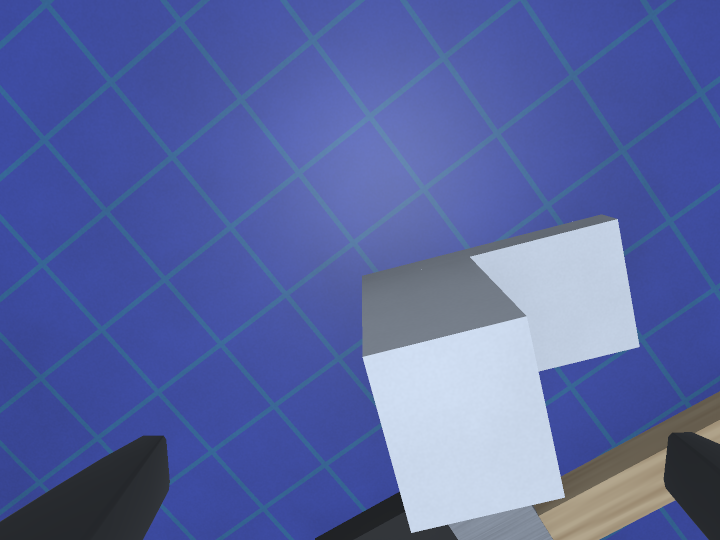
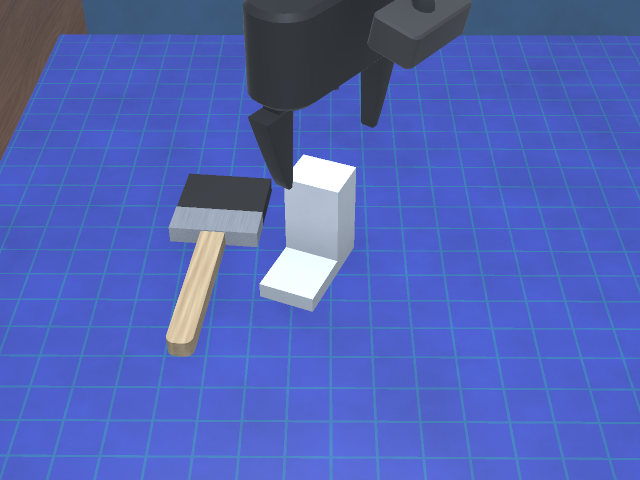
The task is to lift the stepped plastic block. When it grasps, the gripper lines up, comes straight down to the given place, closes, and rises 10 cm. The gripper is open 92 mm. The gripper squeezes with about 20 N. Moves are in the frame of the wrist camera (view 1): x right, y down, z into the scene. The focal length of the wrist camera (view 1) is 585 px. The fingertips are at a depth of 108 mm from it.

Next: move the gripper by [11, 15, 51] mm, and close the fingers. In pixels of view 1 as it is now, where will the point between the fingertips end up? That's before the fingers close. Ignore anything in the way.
[437, 453]

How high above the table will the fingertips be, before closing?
34 mm

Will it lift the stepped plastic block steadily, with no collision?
No.

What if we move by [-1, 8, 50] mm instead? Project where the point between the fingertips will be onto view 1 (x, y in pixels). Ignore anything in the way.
[394, 429]

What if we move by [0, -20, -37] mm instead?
[445, 391]

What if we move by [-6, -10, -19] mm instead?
[392, 435]
